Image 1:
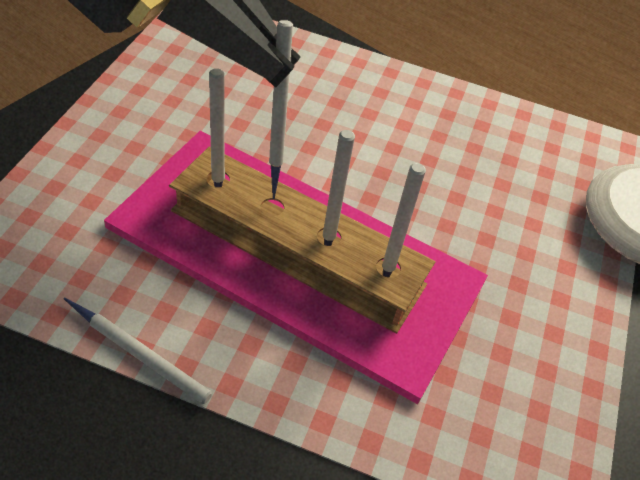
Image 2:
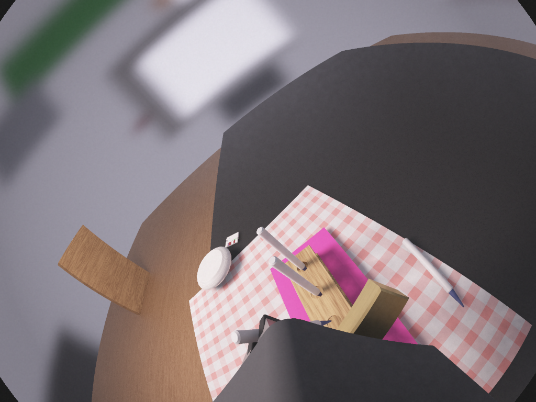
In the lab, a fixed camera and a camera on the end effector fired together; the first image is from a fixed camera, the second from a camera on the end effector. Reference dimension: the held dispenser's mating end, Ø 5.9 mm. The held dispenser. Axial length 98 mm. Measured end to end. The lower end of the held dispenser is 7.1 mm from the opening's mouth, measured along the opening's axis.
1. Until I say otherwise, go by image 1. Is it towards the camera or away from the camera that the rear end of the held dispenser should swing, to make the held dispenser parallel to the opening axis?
Towards

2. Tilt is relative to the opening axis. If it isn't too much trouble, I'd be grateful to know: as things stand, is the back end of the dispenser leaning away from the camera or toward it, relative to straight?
Away
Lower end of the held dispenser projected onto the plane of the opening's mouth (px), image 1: [273, 207]
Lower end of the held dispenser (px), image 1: [273, 198]
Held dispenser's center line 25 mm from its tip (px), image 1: [276, 158]
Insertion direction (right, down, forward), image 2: [0.59, 0.62, 0.52]
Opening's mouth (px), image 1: [272, 207]
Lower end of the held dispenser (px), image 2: [331, 320]
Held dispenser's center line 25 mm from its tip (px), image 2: [315, 325]
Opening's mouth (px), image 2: [334, 322]
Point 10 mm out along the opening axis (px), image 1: [273, 195]
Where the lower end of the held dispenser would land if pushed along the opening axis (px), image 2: [333, 322]

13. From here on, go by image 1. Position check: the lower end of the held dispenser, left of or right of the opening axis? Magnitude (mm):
0 mm

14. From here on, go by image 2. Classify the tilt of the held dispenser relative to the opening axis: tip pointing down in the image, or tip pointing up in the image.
Up

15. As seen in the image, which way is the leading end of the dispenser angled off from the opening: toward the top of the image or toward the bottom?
top

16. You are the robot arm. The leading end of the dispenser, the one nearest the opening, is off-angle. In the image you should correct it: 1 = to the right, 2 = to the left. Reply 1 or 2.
2
